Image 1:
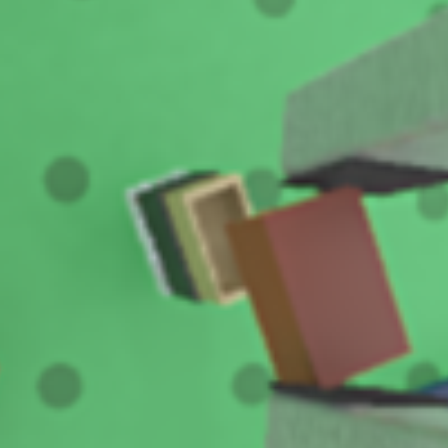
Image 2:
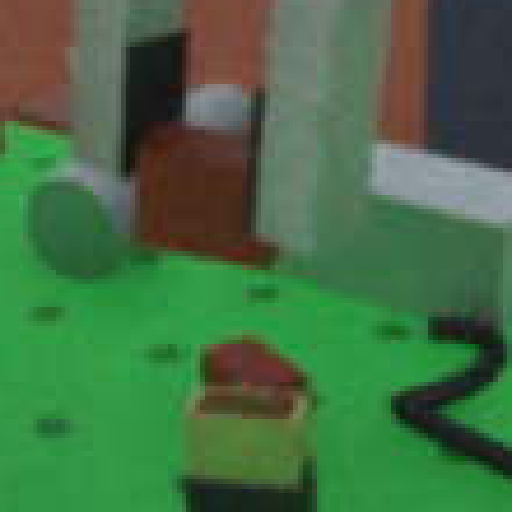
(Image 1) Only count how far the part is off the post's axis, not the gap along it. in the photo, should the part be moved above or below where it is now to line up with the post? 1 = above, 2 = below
1

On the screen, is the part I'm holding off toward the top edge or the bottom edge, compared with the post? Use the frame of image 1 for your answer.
bottom

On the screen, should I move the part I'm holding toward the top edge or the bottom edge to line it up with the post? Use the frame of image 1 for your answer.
top

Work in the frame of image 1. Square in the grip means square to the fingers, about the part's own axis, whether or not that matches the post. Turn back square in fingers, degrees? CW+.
+23°

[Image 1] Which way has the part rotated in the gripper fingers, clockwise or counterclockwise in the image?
Counterclockwise

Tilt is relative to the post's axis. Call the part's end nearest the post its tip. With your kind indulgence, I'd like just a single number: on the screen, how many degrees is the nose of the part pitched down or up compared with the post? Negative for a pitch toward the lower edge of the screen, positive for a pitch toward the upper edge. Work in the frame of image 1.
-5°
